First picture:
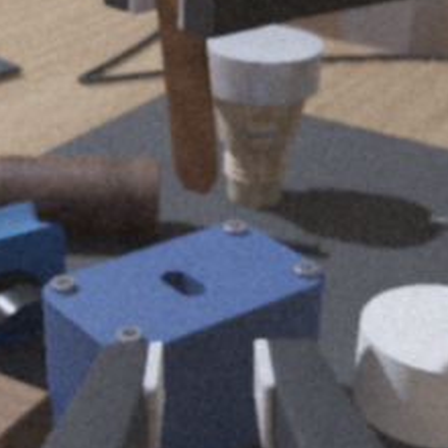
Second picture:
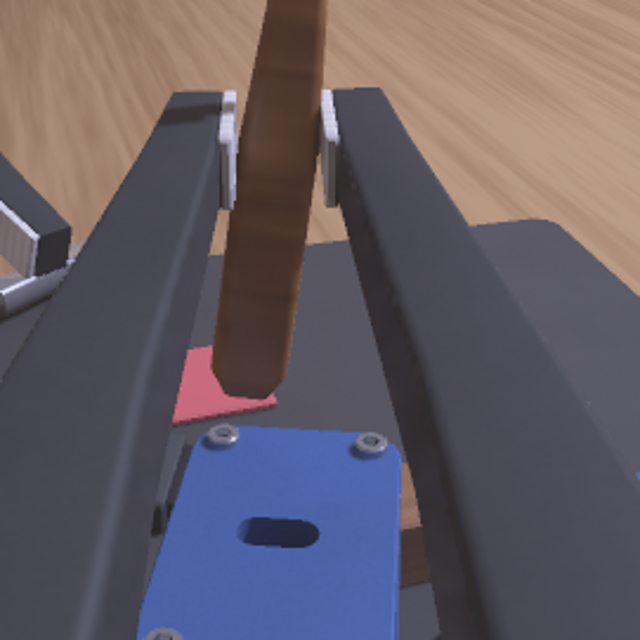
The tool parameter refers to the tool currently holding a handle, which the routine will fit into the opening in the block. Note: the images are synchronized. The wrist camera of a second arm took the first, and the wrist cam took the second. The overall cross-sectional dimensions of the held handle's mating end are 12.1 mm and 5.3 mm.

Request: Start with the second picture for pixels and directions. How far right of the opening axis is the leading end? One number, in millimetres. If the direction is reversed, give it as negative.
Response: -4.5
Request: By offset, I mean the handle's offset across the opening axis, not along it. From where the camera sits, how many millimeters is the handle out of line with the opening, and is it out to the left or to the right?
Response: 4.5 mm, to the left
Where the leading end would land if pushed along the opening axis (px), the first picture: x=195, y=290
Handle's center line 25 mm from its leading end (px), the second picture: x=265, y=247
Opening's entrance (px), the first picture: x=183, y=283
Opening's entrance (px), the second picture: x=277, y=532
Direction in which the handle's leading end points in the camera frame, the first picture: [0.09, 0.89, 0.45]
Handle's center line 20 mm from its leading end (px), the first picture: x=189, y=100
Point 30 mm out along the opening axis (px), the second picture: x=273, y=370
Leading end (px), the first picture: x=198, y=189
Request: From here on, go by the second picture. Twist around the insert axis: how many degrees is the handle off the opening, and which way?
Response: 8°, counterclockwise
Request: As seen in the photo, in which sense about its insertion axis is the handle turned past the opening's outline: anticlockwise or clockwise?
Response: anticlockwise
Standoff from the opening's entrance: 25.8 mm
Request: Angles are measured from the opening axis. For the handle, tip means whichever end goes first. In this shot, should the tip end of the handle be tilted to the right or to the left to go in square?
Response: It should be tilted to the right.
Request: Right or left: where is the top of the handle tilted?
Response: right
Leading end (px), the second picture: x=245, y=393
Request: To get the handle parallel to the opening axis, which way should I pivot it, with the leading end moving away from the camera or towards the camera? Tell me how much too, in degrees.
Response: 1 degree away
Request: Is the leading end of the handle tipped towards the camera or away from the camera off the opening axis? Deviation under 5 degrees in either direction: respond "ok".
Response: ok
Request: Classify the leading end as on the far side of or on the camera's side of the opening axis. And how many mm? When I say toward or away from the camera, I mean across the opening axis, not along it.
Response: 0.5 mm to the far side
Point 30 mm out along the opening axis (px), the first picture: x=185, y=165
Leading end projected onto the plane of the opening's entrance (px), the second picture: x=250, y=531
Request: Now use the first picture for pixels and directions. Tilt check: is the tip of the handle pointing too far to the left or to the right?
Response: right
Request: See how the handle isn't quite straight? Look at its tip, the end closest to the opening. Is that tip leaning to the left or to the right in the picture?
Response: Right
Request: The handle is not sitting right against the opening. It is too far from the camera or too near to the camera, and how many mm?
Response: Too near to the camera, by 3.5 mm.
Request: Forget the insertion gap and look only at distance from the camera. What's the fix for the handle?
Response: Move it away from the camera.
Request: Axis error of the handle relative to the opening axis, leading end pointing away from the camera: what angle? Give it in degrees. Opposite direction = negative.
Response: -5
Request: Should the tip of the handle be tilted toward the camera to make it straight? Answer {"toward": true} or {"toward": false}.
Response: {"toward": false}
